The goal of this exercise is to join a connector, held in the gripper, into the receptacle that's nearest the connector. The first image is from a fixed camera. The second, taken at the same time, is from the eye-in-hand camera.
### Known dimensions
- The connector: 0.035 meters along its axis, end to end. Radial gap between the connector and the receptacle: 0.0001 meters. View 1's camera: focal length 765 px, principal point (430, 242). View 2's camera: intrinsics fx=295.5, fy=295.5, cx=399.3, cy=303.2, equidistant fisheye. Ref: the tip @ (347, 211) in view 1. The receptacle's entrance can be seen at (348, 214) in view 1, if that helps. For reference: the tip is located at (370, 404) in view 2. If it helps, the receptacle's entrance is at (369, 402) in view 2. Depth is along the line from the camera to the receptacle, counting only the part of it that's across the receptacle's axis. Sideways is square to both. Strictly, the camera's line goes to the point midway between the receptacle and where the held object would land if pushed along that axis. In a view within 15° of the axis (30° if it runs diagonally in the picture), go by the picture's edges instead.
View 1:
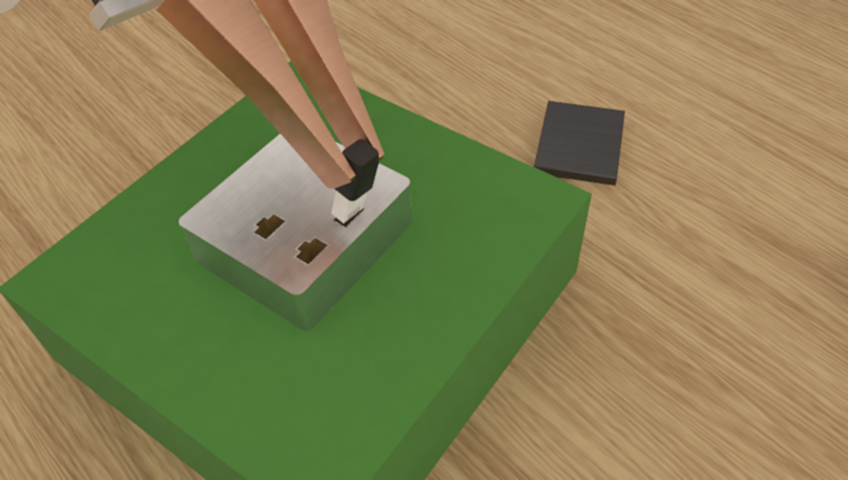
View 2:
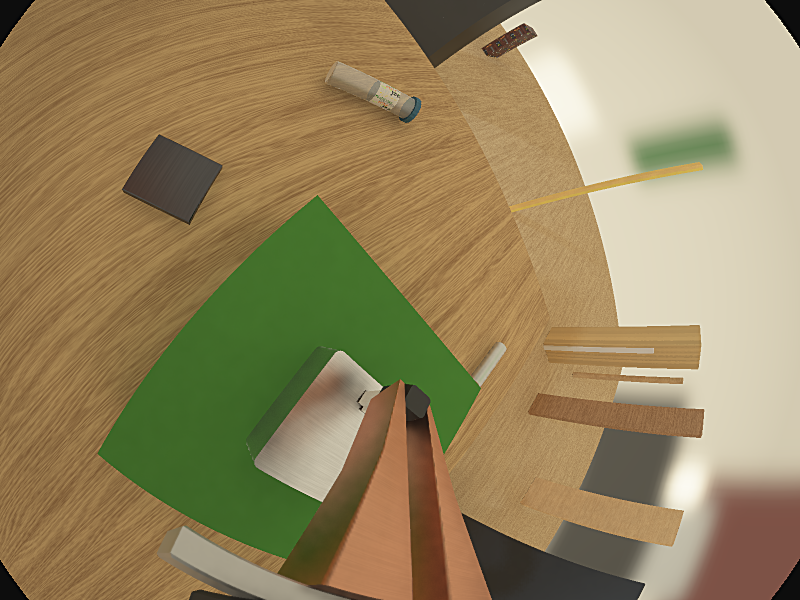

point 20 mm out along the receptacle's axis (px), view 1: (343, 180)
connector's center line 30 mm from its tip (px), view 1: (358, 160)
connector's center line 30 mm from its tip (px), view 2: (410, 402)
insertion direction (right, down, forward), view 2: [-0.60, 0.04, 0.80]
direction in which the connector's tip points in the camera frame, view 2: [-0.62, 0.29, 0.73]
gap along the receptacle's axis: 1.6 mm
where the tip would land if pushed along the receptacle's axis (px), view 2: (368, 403)
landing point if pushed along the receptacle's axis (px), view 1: (347, 213)
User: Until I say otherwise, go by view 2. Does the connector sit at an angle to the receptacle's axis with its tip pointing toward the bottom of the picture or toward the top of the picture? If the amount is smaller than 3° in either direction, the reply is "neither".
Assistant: down
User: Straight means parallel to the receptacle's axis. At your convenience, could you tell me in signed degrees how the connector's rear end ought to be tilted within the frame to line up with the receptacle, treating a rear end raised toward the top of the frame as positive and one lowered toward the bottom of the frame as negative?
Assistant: -14.2°
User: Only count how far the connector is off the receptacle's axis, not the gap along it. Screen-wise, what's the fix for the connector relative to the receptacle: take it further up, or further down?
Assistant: Take it further up on the screen.
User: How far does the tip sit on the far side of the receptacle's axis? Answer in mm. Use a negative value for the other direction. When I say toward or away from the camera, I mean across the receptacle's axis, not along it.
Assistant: -0.2
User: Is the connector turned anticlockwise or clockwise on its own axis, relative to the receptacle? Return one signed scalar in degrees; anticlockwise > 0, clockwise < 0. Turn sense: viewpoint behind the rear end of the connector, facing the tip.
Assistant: -2.8
